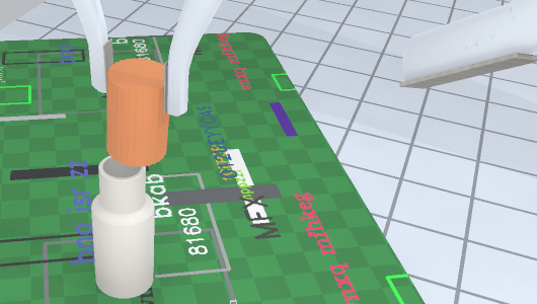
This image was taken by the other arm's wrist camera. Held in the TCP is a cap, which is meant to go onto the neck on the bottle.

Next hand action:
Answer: Swing the cap's top 2° left and 2° farther from the camera, pivoting on its leading end. Shift the cap 6 mm left and 3 mm farther from the camera. Then guide it straight on.
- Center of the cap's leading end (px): (136, 148)
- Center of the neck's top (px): (122, 166)
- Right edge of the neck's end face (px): (145, 166)
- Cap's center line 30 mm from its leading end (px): (139, 78)
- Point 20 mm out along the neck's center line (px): (121, 122)
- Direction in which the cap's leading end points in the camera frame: [-0.09, 0.72, 0.68]
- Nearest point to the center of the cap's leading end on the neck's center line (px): (121, 144)
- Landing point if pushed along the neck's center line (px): (136, 170)
